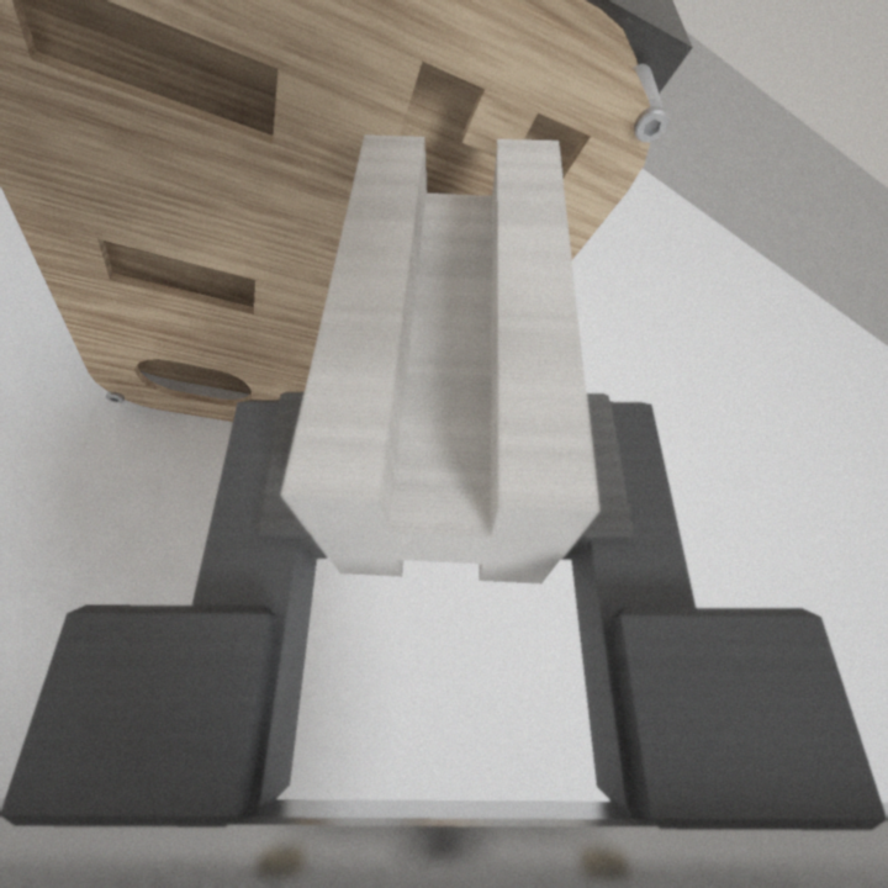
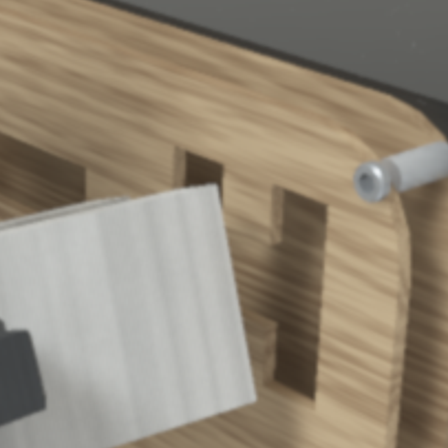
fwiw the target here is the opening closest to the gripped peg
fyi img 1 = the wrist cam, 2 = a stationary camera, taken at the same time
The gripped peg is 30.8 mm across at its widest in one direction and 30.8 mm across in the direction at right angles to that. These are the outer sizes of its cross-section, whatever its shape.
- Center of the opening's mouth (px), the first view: (472,183)
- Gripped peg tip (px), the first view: (458,223)
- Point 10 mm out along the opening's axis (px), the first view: (473,217)
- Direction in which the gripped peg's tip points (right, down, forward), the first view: [0.05, -0.87, 0.48]
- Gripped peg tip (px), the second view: (171,296)
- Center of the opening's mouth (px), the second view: (243,276)
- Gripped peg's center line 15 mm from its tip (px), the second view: (88,319)
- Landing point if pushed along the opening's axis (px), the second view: (230,276)
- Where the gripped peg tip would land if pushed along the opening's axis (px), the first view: (457,182)
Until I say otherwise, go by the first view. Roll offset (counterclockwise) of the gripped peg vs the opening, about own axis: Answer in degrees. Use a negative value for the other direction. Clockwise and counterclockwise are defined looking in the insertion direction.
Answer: 21
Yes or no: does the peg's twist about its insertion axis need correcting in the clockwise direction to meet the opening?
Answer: Yes
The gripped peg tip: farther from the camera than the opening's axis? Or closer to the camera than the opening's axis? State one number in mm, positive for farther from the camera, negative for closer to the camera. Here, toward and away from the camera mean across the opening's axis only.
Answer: 0
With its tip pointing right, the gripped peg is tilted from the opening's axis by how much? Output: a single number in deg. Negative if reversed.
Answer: 3
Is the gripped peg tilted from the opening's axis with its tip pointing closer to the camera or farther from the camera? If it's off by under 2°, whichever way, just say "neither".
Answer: Farther
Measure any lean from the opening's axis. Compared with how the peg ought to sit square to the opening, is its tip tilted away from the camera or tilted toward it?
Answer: Away from the camera
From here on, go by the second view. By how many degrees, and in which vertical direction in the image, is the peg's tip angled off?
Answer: 3° down
